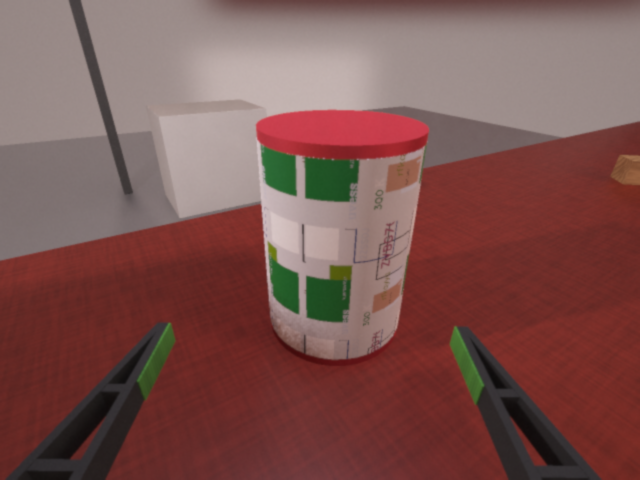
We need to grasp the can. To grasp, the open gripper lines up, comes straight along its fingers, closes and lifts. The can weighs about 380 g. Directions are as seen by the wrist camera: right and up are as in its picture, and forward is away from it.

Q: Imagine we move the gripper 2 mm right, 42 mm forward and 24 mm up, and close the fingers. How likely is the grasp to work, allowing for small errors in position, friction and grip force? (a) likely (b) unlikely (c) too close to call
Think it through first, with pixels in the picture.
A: Open fingertips: (216, 256) and (421, 259)
Their height above the table: 53 mm
Way in: clear.
The fingers overlap it by 17 mm from their tips.
They meet a corner or a slope.
That's too steep for friction to hold.
Answer: b
